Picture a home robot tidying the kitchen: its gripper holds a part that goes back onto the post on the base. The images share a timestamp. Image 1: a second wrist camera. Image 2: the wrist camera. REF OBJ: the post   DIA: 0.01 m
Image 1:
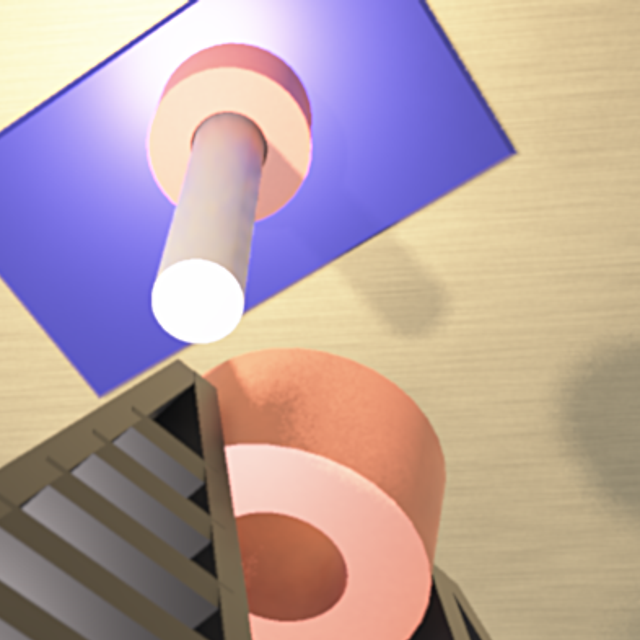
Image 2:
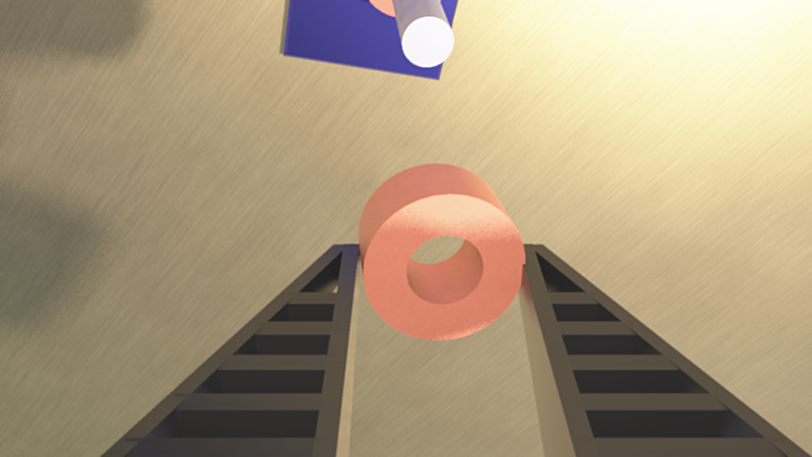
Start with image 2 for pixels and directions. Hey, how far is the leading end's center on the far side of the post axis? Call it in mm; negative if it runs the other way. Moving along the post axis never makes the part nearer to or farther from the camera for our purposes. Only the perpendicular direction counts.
+12.7

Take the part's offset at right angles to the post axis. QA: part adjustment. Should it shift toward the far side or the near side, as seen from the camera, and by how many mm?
Near side, 12.7 mm

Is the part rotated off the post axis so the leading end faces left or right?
Left

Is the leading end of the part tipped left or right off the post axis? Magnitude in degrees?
Left, 4 deg

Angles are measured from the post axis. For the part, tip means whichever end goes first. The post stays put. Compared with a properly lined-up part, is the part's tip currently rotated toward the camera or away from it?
The tip is rotated 9° away from the camera.

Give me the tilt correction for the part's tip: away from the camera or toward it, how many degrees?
Toward the camera, 9°

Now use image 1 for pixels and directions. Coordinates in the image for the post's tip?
(197,302)

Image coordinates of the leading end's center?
(304,464)

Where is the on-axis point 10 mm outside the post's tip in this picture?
(189,344)

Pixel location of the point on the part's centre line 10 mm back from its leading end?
(281,545)

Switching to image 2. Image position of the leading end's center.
(431,232)

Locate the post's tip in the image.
(428,42)

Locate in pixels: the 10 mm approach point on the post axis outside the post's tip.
(434,62)

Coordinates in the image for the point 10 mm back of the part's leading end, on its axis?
(442,262)

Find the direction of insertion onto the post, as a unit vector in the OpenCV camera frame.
[-0.09, -0.57, 0.82]

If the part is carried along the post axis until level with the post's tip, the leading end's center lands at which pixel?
(406,109)

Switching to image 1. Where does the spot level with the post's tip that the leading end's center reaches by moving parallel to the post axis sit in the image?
(315,244)

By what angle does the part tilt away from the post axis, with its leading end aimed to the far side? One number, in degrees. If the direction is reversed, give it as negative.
-7

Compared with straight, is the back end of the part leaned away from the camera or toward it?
Away from the camera

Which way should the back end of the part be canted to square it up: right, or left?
It should be canted right.

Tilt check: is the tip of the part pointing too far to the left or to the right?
right

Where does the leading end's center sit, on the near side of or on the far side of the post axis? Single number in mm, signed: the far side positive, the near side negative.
-8.6

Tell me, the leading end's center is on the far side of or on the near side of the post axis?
Near side
